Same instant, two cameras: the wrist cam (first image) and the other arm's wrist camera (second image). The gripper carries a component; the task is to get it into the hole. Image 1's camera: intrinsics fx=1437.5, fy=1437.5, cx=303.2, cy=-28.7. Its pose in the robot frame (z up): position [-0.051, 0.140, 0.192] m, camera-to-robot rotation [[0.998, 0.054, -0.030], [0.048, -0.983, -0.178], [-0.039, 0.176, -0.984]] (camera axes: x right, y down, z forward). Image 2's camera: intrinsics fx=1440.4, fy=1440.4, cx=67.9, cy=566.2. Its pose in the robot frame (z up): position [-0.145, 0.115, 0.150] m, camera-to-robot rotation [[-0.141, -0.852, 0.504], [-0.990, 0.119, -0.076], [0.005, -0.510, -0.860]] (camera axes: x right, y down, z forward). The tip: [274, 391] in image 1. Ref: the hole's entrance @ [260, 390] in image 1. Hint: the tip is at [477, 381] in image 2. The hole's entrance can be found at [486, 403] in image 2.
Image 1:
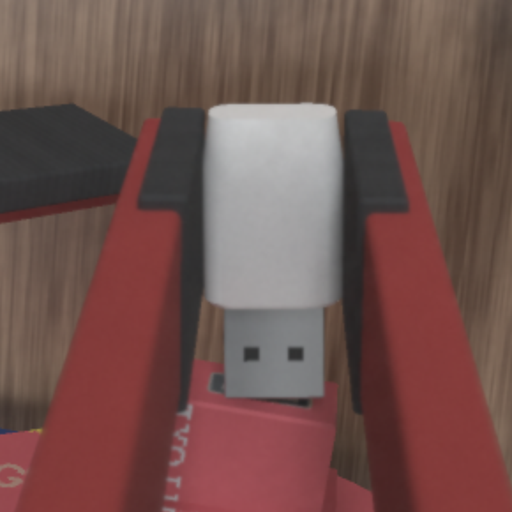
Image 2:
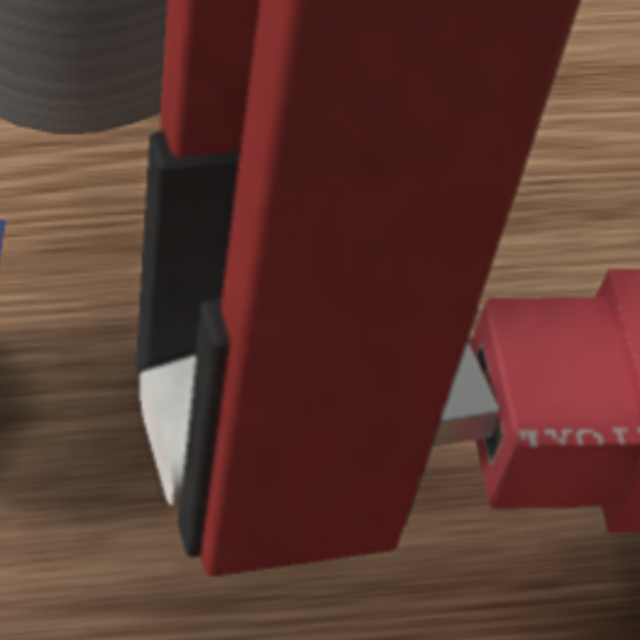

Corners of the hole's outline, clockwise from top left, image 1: [213, 373], [310, 389], [309, 407], [209, 390]
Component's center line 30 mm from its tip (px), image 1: [272, 151]
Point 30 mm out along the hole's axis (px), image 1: [300, 159]
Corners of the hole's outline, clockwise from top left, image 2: [482, 344], [503, 437], [491, 464], [471, 372]
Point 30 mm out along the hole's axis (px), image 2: [205, 409]
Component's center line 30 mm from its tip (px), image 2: [201, 430]
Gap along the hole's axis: 1 mm
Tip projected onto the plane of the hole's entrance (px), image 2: [488, 381]
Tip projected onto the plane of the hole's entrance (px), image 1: [272, 399]
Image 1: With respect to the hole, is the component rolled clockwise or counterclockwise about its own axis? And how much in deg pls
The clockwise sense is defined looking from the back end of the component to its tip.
Counterclockwise, 3°
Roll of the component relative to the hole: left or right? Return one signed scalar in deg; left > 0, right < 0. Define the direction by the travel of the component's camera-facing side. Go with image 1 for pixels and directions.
-3
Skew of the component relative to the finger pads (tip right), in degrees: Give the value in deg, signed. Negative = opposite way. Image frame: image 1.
1
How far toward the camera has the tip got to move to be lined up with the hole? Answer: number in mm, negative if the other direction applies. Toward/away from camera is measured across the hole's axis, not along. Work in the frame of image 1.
-2
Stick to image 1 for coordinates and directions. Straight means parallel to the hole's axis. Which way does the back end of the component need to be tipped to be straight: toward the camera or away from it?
The back end needs to be tipped toward the camera.
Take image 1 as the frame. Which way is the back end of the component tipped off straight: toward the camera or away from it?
The back end is tipped away from the camera.
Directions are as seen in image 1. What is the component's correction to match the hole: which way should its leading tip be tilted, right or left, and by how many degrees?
Left, 10 degrees
